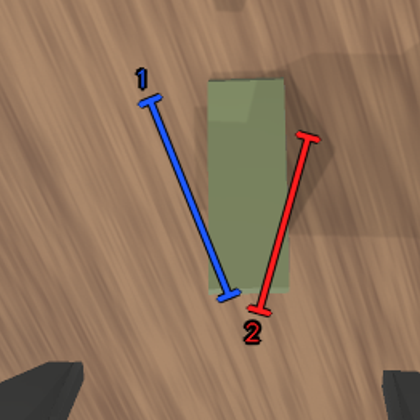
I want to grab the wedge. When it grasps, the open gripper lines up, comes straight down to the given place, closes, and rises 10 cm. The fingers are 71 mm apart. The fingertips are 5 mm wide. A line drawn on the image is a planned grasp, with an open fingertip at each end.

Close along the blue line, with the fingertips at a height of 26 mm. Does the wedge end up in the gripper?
No
